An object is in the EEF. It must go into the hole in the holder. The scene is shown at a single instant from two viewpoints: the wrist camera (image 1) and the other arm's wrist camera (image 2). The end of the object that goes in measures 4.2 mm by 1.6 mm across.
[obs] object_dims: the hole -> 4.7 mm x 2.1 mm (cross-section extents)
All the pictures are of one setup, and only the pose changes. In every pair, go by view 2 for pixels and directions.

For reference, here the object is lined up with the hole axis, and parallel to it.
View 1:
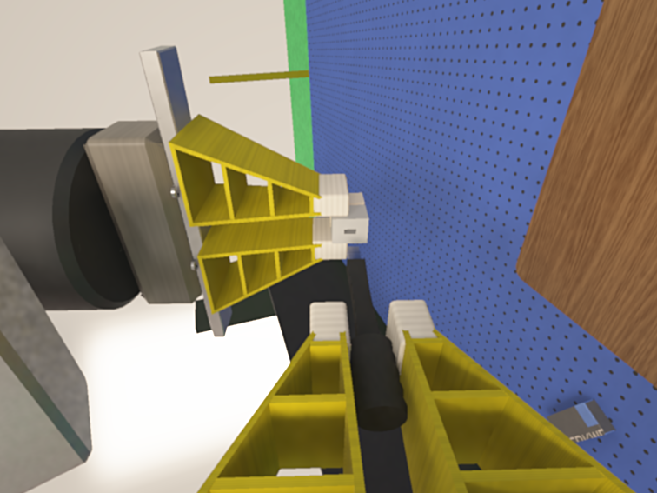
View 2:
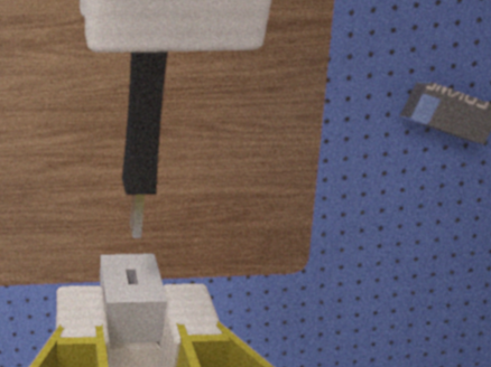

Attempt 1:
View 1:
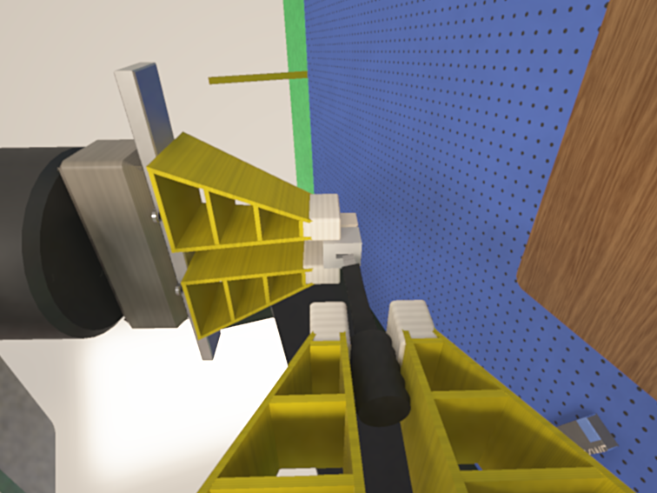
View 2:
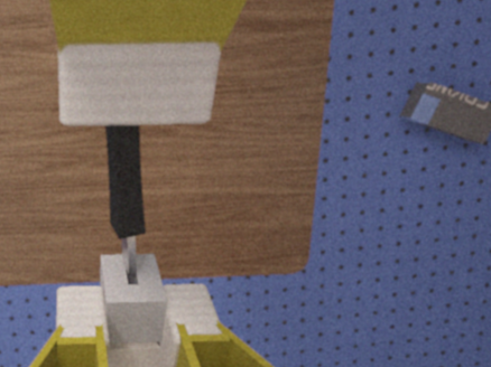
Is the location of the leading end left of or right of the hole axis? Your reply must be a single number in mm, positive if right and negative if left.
-1
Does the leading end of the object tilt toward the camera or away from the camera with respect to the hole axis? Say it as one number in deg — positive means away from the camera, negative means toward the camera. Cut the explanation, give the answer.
-1
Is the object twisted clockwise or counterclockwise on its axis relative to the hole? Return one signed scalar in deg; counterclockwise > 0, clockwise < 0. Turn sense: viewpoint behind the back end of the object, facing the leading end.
11
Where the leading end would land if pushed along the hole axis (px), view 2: (129, 269)
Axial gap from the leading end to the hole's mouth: 0 mm

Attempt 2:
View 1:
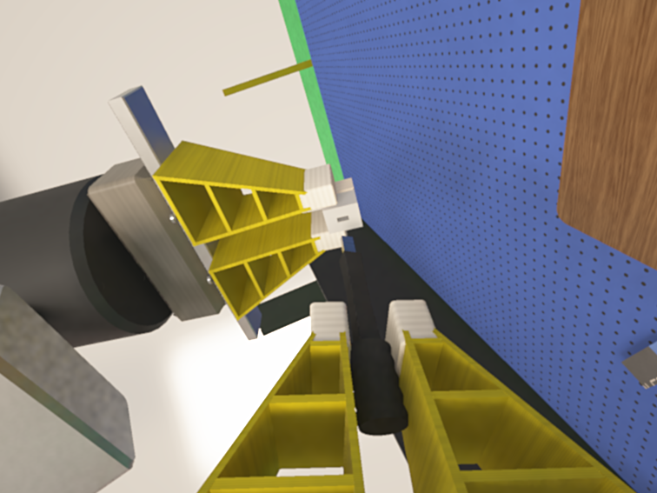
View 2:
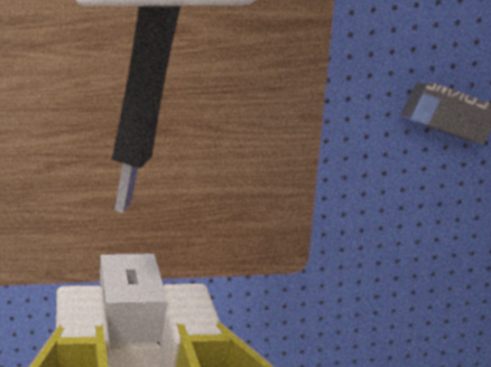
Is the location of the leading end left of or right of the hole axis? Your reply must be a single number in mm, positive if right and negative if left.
-3
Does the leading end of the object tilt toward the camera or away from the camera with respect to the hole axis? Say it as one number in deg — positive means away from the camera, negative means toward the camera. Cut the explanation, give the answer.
-2
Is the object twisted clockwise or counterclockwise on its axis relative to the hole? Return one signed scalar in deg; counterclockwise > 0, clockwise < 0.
-30
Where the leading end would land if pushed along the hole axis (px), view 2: (119, 275)
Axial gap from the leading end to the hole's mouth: 17 mm

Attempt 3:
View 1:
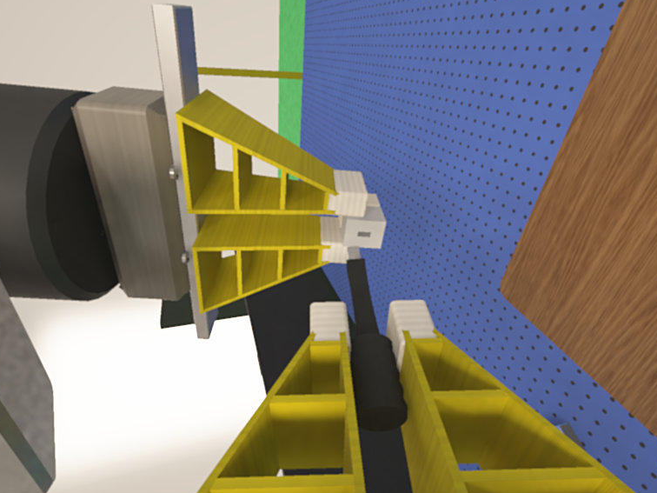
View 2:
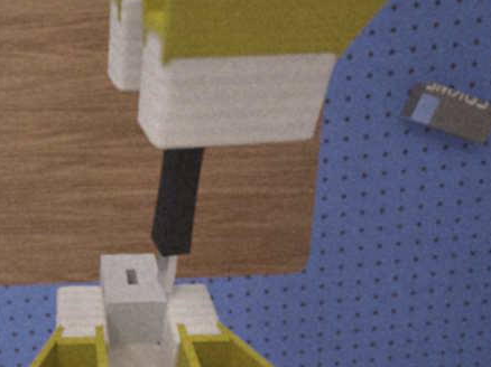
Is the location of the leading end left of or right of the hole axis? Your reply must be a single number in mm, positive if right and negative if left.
6
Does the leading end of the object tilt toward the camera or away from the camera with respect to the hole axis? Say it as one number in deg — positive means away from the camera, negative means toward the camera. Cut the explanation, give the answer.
1
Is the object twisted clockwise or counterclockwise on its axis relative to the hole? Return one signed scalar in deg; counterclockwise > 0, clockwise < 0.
10
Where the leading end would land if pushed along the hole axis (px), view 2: (163, 287)
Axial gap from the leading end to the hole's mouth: 1 mm

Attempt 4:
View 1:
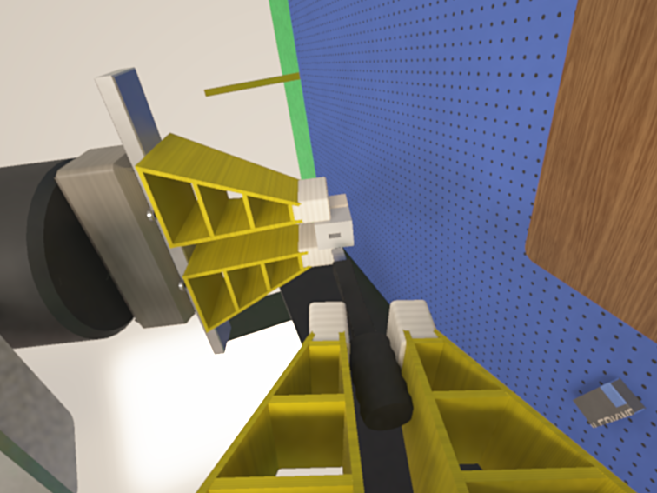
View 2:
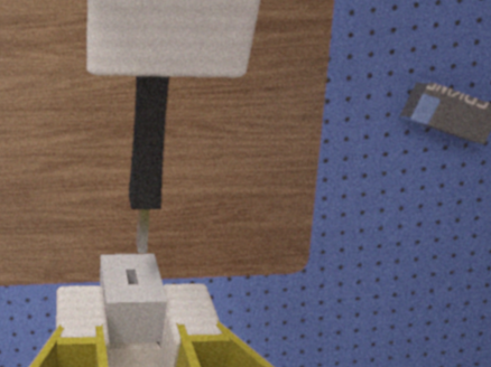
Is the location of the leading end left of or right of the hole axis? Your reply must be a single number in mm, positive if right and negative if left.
1
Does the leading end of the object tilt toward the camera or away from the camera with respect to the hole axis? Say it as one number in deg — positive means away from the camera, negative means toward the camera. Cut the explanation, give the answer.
-5
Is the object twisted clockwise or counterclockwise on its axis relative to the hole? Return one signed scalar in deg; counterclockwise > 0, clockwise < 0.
-2
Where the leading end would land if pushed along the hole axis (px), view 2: (138, 276)
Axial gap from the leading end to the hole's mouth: 7 mm
